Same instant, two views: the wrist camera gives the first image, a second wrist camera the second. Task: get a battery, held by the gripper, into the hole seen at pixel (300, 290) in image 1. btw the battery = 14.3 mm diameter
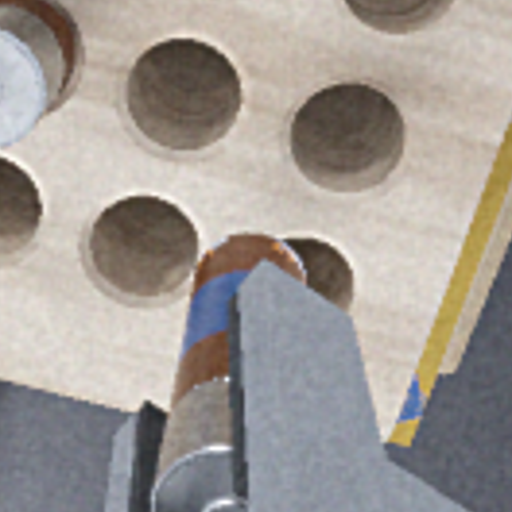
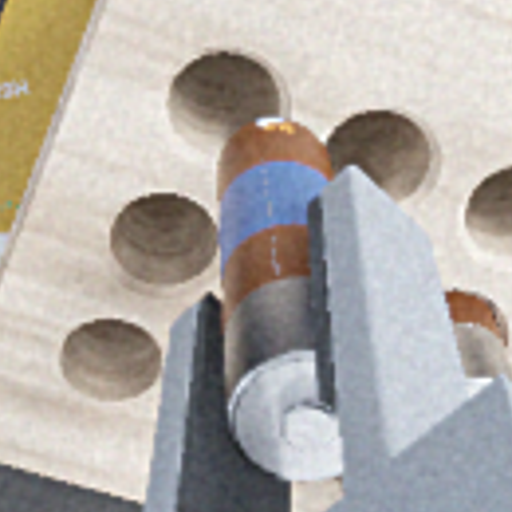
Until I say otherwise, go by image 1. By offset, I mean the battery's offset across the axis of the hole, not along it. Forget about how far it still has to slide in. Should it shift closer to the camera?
No
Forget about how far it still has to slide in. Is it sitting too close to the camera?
Yes
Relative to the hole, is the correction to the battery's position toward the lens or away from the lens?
Away from the lens
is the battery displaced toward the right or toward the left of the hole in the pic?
toward the left
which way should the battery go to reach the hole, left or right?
right
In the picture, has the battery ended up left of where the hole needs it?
Yes
